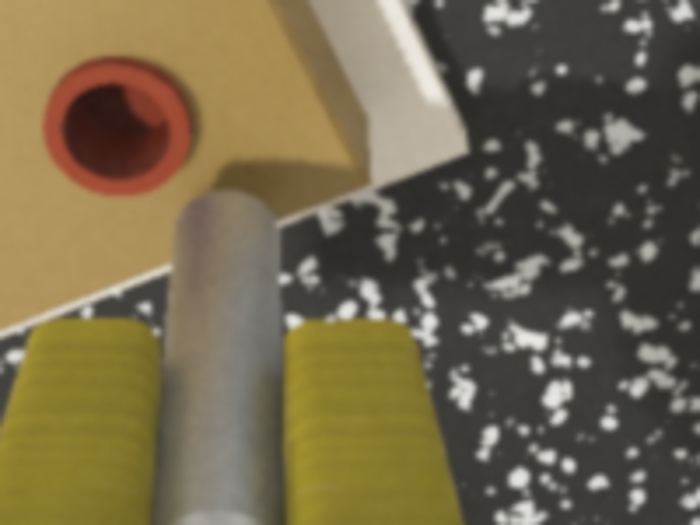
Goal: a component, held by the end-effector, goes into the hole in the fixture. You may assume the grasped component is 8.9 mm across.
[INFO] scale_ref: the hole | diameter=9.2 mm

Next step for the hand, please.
Swing the component's rear end 3 degrees to the left and 3 degrees toward the viewer, pivoting on its tip. Move the component 10.7 mm to the left and 6.1 mm toward the viewer. Then slide it straight in.
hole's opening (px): (115, 132)
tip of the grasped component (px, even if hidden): (226, 230)
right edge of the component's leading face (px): (271, 237)
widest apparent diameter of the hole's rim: 110 px
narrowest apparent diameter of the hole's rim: 96 px
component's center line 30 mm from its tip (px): (219, 484)
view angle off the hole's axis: 29 degrees
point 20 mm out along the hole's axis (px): (80, 262)
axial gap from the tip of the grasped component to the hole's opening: 2.1 mm
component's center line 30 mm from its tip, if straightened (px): (200, 462)
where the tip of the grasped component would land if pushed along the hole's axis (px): (228, 217)
